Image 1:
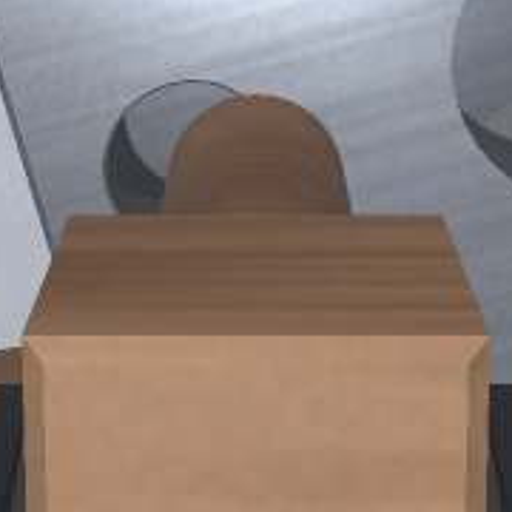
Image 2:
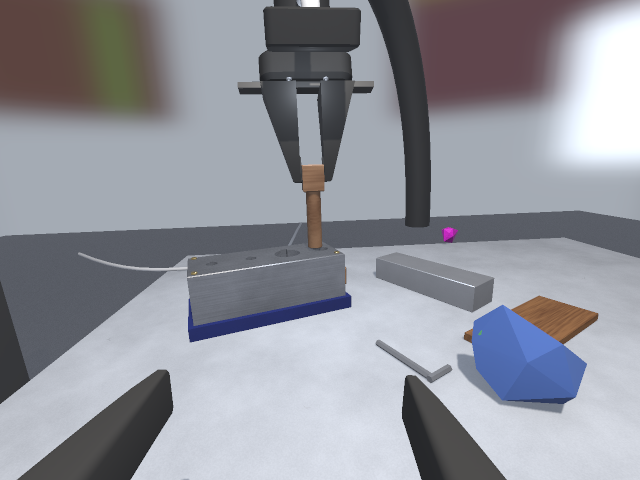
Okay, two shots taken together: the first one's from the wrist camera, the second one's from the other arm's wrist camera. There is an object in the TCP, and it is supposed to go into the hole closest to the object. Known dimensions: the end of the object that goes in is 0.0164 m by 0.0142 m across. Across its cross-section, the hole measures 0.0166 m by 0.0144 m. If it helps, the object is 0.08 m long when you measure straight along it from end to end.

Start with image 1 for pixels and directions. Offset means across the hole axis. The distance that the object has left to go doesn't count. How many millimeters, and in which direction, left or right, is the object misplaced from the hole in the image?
5.1 mm, right
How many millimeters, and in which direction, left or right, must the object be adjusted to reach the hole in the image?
5.1 mm, left
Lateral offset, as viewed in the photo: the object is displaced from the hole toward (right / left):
Right
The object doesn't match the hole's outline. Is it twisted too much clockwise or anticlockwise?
clockwise
